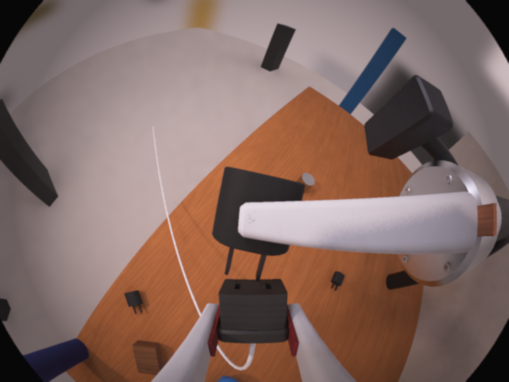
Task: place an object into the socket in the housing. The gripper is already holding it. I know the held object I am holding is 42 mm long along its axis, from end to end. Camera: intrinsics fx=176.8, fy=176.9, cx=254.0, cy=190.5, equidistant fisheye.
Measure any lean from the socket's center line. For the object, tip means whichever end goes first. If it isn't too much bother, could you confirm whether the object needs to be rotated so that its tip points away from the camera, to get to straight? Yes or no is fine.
No

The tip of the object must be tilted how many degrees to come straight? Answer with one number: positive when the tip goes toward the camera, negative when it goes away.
+15°

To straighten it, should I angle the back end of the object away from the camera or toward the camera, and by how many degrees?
Away from the camera, 15 degrees

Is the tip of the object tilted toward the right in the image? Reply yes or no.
no

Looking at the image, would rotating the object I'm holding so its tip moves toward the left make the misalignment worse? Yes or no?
Yes

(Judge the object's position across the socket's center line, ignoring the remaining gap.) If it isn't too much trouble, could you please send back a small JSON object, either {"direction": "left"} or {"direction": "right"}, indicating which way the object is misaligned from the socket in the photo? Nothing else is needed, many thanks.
{"direction": "left"}
